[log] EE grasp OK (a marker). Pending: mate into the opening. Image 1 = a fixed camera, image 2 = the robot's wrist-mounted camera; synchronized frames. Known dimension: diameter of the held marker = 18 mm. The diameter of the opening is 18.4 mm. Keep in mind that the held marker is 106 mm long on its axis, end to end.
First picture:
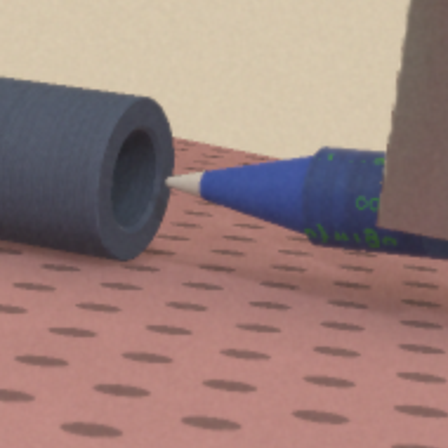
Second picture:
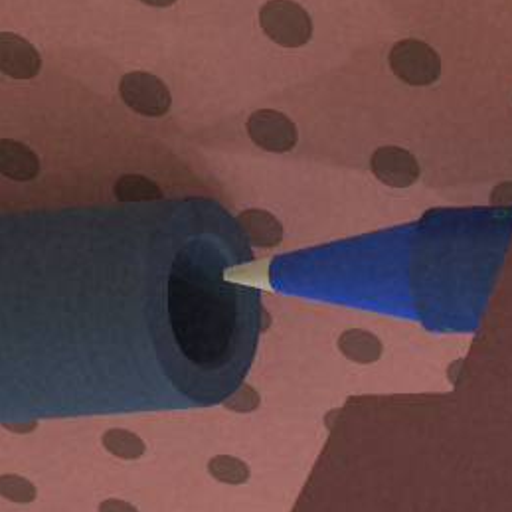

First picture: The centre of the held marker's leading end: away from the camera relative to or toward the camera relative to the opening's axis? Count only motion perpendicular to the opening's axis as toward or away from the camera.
away
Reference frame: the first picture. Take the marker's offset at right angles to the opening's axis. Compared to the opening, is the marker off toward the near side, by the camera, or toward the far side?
Toward the far side, 4 mm.
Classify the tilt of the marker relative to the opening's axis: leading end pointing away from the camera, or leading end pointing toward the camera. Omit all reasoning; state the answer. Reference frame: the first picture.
away
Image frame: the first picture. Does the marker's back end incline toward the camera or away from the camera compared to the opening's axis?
toward
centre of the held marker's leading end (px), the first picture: (168, 181)
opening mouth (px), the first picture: (137, 179)
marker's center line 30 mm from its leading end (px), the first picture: (315, 195)
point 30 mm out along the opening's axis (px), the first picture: (285, 202)
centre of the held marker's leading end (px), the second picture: (226, 274)
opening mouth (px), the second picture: (208, 300)
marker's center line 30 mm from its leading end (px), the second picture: (426, 270)
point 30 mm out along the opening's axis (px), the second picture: (407, 285)
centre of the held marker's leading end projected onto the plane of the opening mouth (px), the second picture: (197, 276)
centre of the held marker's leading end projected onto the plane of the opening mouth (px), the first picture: (147, 178)
